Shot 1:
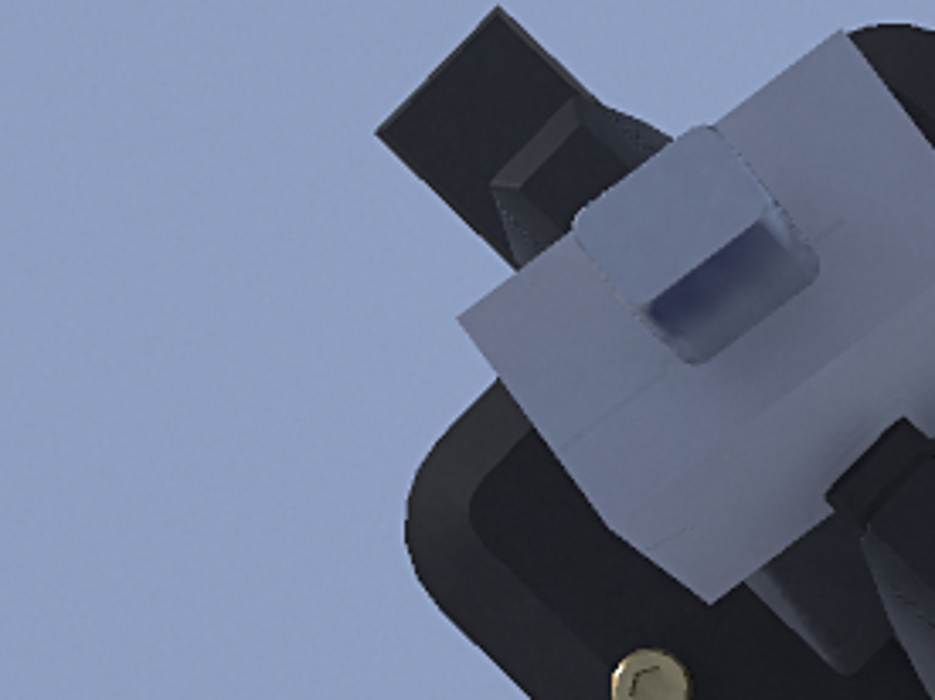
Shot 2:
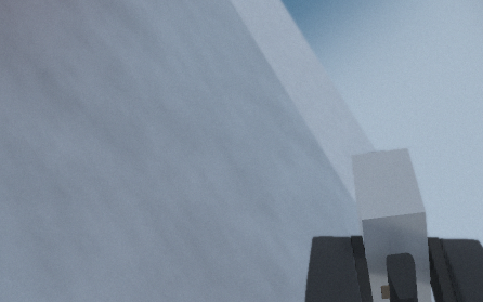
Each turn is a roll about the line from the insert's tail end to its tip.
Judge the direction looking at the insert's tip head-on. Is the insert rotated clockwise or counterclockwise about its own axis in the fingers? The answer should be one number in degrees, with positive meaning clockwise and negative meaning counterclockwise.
9

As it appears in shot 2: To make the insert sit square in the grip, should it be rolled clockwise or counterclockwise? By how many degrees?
clockwise, 9°

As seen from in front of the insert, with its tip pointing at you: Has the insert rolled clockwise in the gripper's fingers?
yes

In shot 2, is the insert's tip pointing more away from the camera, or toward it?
away
